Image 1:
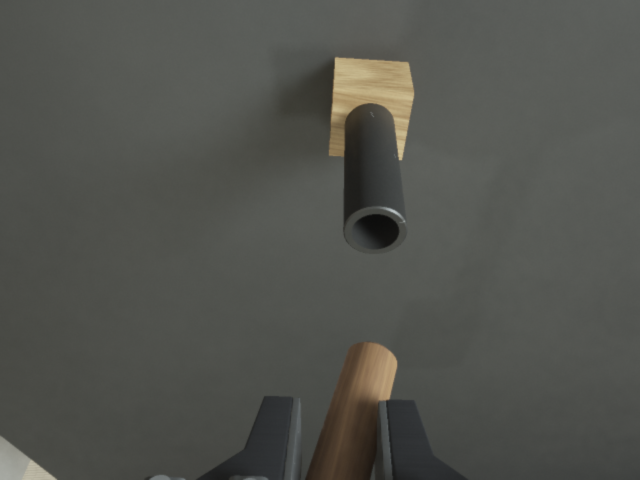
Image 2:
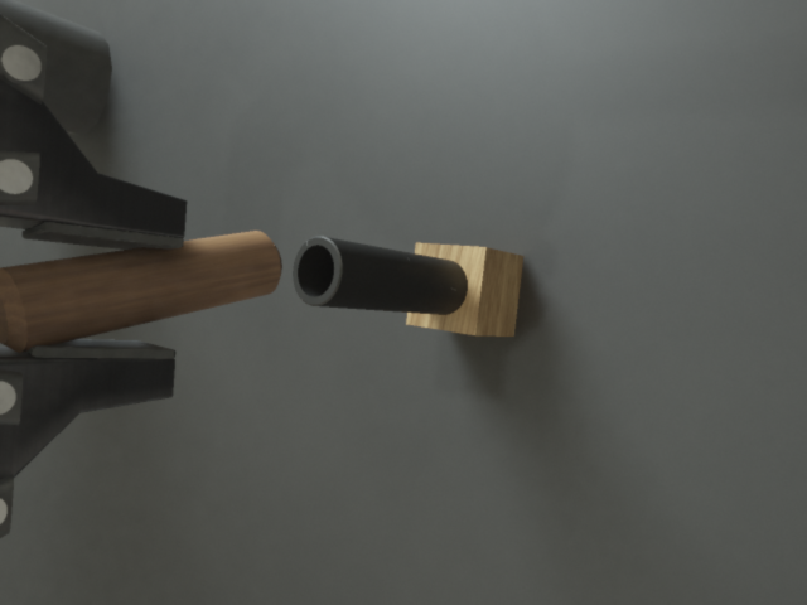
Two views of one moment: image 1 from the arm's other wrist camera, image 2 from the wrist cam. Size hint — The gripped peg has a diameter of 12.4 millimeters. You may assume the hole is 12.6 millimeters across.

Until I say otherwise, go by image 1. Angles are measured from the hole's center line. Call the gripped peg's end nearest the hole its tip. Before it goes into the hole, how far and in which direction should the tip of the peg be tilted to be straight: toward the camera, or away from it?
4.4° toward the camera

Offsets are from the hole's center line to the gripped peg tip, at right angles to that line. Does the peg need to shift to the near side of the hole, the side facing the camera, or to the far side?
near

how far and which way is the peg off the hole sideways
2 mm left

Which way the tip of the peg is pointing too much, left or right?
It points too much to the right.

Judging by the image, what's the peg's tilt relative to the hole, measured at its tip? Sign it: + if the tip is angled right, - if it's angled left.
14.4°

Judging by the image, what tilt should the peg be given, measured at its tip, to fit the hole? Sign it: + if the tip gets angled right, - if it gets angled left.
-14.4°
